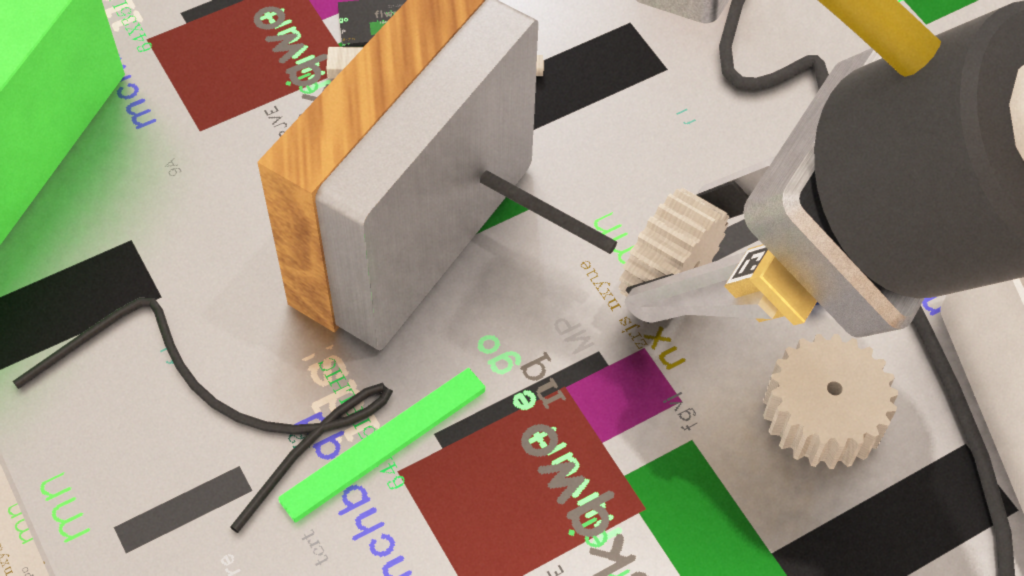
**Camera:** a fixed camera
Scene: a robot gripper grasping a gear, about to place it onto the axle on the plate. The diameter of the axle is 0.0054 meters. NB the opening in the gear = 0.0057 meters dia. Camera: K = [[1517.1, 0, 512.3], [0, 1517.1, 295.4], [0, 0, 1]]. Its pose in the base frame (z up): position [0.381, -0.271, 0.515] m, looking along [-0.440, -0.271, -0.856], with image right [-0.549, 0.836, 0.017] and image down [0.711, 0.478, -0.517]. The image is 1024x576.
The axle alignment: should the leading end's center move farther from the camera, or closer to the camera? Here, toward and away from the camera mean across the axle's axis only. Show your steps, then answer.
Leading end at (652, 241), axle at (613, 247)
Gap along the axis ≈ 9.1 mm
Pushed straight on, it lands at (631, 229)
Its miss has a component of 7.0 px farther from the camera
Scale that way ≈ 0.61 px/mm
Offset = 7.0 / 0.61 = 11.5 mm
Answer: closer

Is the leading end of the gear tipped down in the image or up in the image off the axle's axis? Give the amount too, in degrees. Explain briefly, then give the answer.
Leading end at (652, 241)
10 mm back along its center line: (674, 254)
If it were straight, that would be at (675, 253)
The difference has a component of 0.9 px down in the image
At about 2.69 px/mm, that's 0.9 / 2.69 = 0.3 mm
Its rear end leans asin(0.3 / 10) = 2° that way, so its leading end points up in the image
Answer: 2° up

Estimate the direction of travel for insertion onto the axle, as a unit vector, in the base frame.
[0.00, -1.00, 0.00]

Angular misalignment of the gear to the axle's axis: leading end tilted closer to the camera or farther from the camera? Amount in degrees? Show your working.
If it were straight, the gear would be seen about 78° from end-on
It's seen about 77° from end-on
Its rear end leans 78 - 77 = 1° closer to the camera, so its leading end points farther from the camera
Answer: 1° farther

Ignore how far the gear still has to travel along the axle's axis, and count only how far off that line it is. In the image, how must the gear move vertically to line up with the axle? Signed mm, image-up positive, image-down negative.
-9.1 mm

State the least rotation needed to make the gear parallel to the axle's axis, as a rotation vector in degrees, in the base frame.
[0, 0, 2]

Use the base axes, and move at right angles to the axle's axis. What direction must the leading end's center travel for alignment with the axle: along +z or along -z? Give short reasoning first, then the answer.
Move down in the image ≈ 9.1 mm, along [0.85, 0.00, -0.52]
Move farther from the camera ≈ -11.4 mm, along [-0.52, 0.00, -0.85]
z: 9.1 × -0.52 + -11.4 × -0.85 = 5.0 mm
Answer: +z
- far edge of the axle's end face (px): (614, 248)
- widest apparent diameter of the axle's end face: 15 px
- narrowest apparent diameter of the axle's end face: 3 px
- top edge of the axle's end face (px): (616, 241)
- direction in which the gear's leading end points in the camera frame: [-0.81, -0.50, 0.29]
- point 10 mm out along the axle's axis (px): (636, 260)
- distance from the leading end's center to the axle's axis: 14.6 mm
